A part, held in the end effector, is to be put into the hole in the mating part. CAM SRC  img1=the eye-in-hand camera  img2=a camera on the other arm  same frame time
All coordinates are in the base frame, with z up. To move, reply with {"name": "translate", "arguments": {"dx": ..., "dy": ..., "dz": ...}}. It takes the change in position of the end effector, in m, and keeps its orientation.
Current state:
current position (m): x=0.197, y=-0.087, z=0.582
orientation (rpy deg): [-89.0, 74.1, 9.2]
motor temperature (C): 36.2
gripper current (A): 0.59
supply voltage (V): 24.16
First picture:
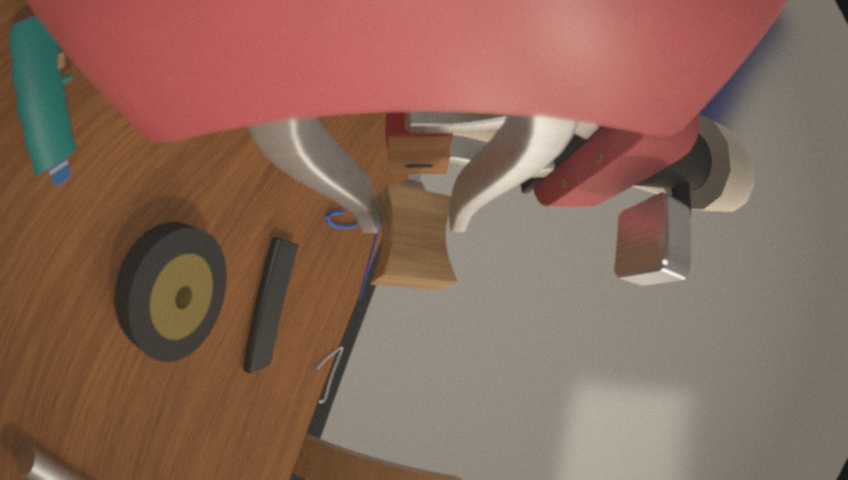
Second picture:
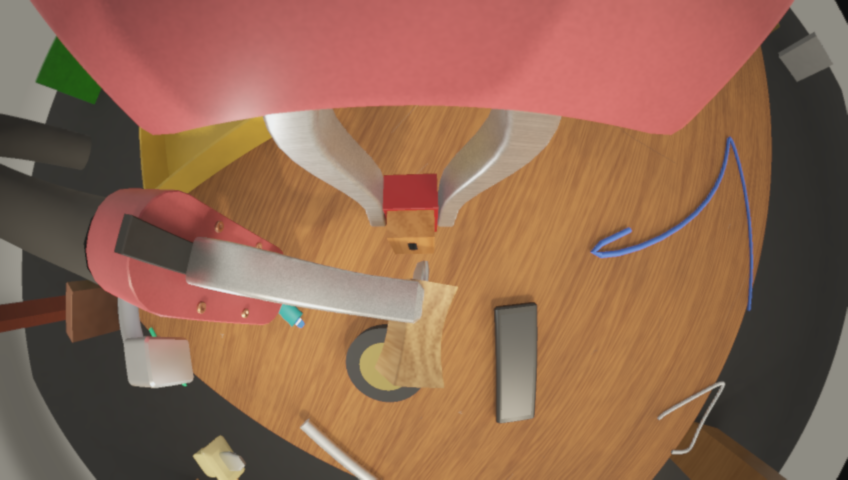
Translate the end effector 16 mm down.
{"name": "translate", "arguments": {"dx": 0.000, "dy": 0.000, "dz": -0.016}}
